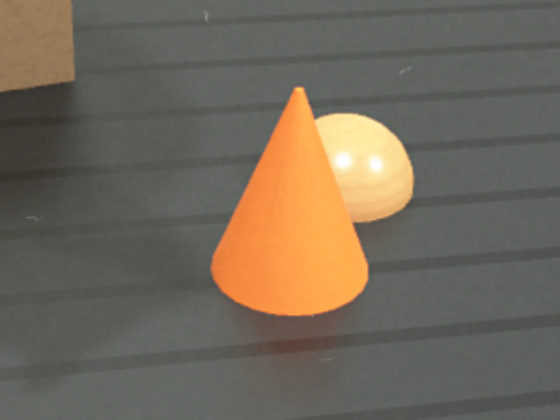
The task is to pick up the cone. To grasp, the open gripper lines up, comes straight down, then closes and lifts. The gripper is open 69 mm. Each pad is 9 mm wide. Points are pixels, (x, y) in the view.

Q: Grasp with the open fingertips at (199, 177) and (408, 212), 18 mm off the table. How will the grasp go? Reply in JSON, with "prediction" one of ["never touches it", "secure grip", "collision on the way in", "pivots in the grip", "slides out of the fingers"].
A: {"prediction": "slides out of the fingers"}
